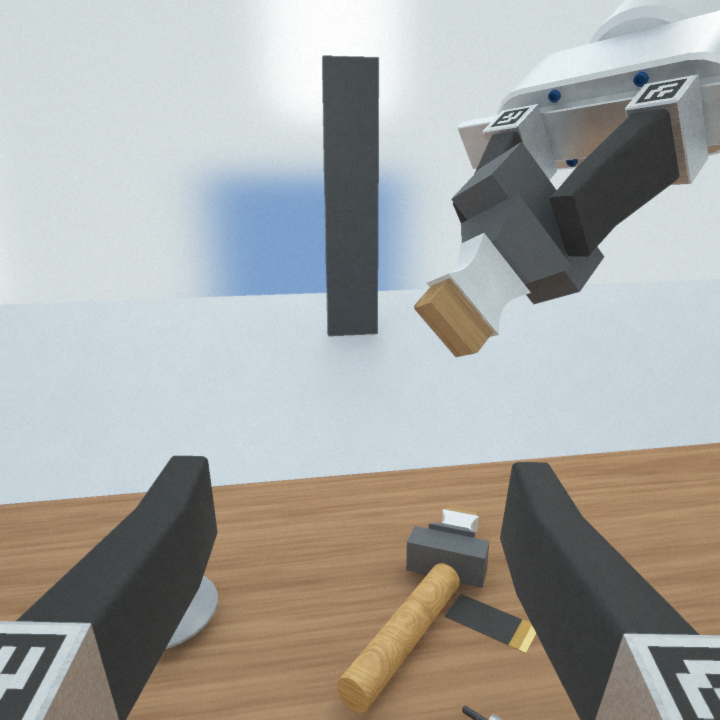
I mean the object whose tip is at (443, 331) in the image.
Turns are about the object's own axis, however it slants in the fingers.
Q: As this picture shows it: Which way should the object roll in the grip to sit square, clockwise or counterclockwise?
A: Clockwise
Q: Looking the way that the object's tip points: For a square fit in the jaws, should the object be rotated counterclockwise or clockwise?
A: Counterclockwise
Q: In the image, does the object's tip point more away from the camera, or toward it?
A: Toward
